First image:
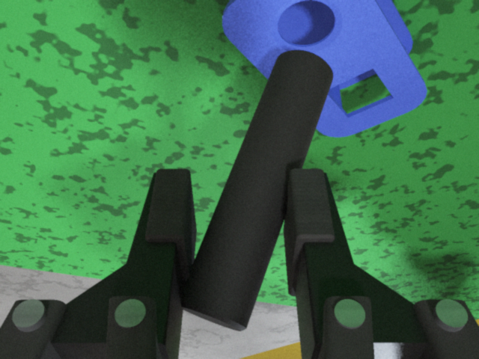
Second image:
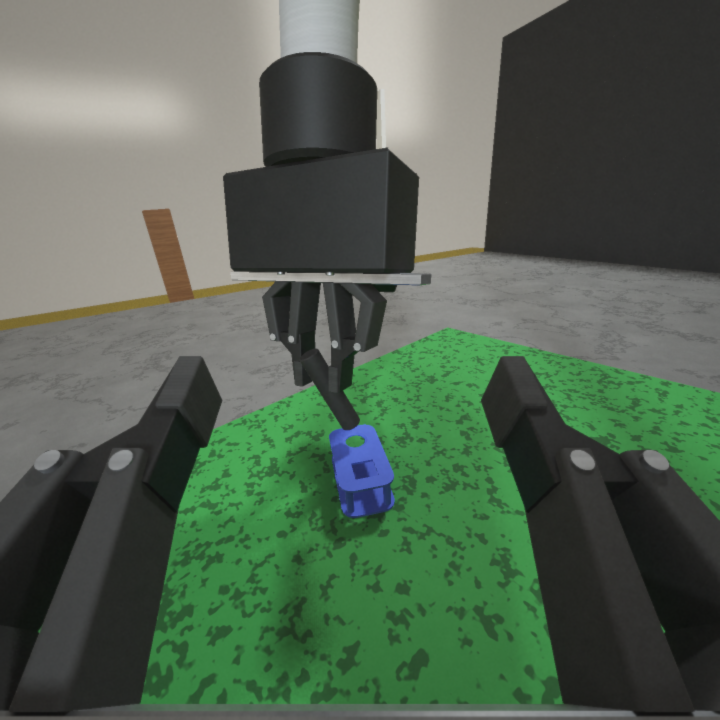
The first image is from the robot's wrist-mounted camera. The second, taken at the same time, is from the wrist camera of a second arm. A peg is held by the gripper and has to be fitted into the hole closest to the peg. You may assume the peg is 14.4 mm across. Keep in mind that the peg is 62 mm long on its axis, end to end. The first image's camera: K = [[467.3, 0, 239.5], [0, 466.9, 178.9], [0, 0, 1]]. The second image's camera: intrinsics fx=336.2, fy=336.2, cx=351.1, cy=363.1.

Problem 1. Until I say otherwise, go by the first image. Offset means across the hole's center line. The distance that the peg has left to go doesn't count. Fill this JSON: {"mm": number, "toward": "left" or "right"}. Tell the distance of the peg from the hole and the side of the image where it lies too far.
{"mm": 1.5, "toward": "left"}

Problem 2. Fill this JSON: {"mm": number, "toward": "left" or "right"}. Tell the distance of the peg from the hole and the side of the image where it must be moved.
{"mm": 1.5, "toward": "right"}

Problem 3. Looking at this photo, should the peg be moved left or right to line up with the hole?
It should be moved right.

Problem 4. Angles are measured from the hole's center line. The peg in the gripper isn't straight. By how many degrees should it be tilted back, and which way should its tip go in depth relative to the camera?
6°, tip away from the camera

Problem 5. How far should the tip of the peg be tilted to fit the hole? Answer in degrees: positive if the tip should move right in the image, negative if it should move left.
-22°
